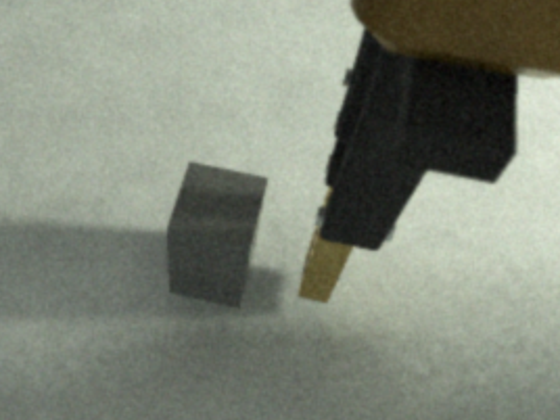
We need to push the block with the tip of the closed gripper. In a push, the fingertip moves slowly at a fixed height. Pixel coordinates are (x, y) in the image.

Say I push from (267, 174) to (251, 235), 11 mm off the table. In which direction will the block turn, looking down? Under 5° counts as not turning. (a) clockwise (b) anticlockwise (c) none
a
